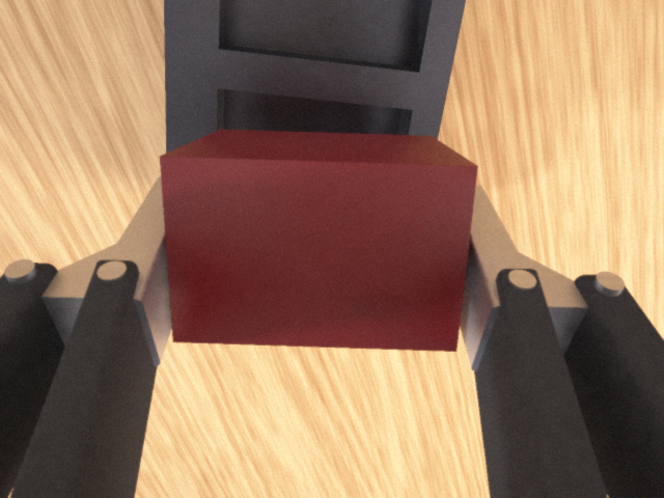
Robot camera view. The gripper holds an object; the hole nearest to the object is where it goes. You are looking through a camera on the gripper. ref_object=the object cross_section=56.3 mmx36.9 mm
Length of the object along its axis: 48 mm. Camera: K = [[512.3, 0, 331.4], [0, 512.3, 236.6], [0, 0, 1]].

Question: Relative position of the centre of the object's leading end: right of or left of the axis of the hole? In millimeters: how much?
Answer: 2.9 mm right
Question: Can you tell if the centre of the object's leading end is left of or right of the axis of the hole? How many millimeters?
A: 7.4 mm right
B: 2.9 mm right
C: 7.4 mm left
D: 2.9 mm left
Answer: B
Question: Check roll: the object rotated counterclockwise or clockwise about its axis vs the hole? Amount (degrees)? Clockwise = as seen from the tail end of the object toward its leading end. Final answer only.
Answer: 5° counterclockwise
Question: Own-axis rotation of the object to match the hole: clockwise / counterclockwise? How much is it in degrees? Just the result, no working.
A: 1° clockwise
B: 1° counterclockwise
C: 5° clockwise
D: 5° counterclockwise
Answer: C
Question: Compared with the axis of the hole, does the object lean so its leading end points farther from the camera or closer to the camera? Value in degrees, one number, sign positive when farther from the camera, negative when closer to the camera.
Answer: 7
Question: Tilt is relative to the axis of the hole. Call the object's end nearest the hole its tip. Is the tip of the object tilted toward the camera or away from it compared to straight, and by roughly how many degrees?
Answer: Away from the camera, 7°
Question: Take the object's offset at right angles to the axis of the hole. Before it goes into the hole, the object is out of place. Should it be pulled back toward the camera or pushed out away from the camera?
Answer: Pulled back
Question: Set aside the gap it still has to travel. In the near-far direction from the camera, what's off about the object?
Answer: It's too far from the camera.
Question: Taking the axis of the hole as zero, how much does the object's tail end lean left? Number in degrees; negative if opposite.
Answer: 4
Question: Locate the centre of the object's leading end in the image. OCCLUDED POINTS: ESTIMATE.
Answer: x=323, y=200
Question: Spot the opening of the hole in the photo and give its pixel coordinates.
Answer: x=310, y=163
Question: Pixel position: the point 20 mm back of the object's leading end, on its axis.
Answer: x=321, y=219
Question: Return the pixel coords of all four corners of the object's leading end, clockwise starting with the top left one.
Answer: x=219, y=129, x=431, y=135, x=420, y=266, x=224, y=259
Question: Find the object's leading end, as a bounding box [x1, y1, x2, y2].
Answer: [219, 129, 431, 266]
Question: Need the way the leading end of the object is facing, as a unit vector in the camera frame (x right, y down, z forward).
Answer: [0.01, -0.30, 0.95]
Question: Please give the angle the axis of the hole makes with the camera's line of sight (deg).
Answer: 16
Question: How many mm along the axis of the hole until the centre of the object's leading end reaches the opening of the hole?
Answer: 25.3 mm
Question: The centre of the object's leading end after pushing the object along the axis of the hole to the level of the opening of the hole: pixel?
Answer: x=320, y=172
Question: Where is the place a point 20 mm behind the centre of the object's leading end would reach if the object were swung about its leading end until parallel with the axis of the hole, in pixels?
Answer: x=327, y=229
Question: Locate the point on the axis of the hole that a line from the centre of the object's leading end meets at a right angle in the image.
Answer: x=312, y=189
